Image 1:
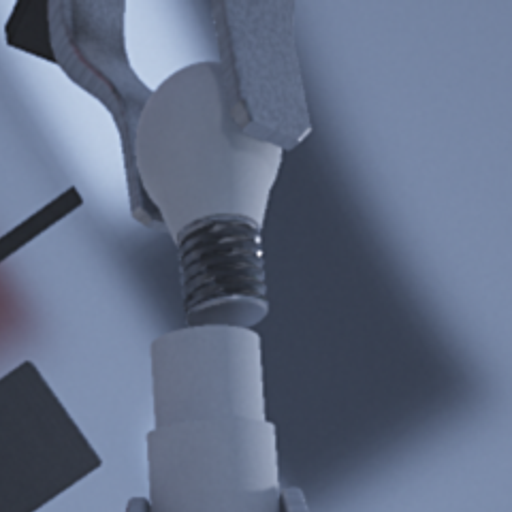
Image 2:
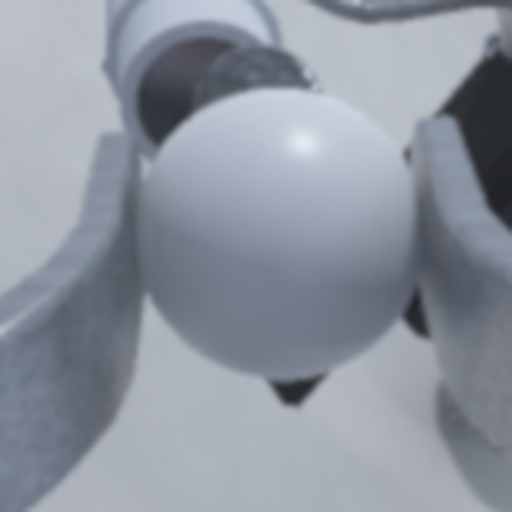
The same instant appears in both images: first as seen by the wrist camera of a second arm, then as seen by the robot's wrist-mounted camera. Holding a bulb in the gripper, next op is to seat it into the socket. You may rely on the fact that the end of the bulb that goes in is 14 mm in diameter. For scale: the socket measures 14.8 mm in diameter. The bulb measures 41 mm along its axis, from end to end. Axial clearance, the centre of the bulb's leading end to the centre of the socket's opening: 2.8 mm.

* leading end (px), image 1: x=226, y=318
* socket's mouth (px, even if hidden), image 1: x=204, y=344
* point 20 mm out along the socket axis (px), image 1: x=197, y=230
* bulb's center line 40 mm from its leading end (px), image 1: x=201, y=90
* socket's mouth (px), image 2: x=203, y=101
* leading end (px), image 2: x=257, y=103
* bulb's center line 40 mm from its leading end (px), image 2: x=289, y=298
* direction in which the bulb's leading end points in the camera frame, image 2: [0.00, -0.41, 0.91]
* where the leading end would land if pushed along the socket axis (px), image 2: x=254, y=93
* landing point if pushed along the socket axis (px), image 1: x=227, y=335

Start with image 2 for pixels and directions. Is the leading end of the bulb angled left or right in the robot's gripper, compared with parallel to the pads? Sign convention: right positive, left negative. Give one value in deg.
-3

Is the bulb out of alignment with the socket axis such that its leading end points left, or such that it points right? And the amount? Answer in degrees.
right, 3°
